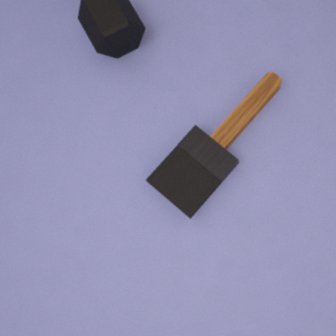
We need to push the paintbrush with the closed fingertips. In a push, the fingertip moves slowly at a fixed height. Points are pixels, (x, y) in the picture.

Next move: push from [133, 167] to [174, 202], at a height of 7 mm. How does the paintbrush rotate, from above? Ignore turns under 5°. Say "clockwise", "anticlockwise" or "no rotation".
anticlockwise
